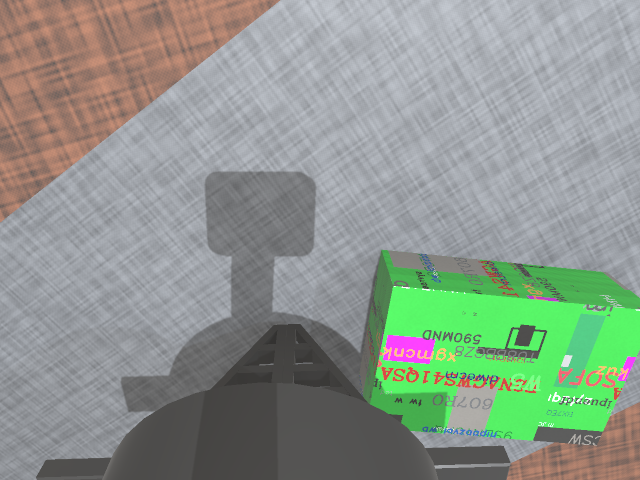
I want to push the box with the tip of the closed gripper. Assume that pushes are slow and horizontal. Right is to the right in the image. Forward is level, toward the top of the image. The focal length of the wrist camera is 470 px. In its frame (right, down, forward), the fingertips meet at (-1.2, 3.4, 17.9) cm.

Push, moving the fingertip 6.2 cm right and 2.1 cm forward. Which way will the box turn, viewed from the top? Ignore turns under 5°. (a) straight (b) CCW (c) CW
c
